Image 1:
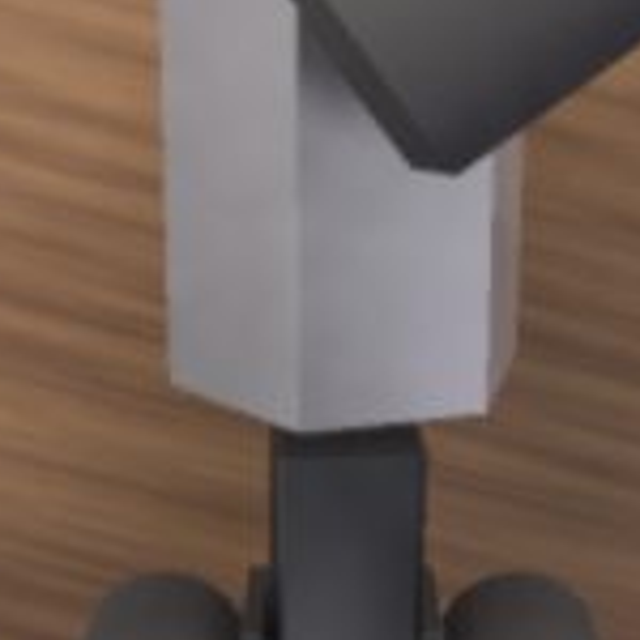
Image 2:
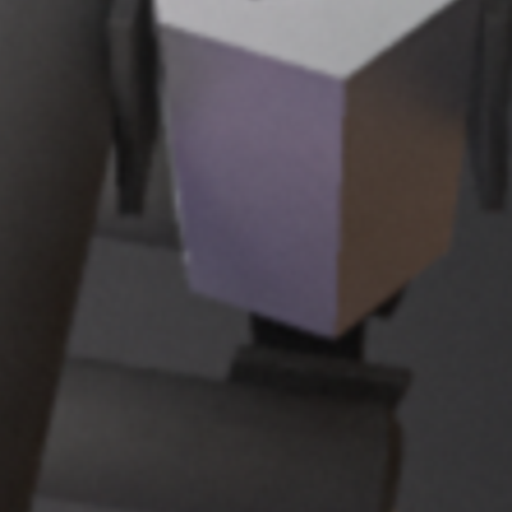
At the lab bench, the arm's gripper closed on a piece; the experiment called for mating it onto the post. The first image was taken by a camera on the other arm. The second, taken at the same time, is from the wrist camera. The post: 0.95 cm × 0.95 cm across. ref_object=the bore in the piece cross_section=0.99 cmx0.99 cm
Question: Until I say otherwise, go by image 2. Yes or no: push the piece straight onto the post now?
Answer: No. Roll the piece 10° clockwise, as seen from its tail end. Then guide it straight on.
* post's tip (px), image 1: (345,419)
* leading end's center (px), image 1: (347,371)
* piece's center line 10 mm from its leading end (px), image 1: (348,218)
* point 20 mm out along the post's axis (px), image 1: (351,111)
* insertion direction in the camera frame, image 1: [-0.02, 0.94, 0.33]
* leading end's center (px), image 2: (307,206)
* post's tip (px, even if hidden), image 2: (307,225)
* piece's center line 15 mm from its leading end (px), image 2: (307,105)
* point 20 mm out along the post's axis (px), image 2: (305,94)
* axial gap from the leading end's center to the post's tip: 3.3 mm
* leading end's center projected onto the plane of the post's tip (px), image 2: (307,225)
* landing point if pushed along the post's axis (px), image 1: (346,419)
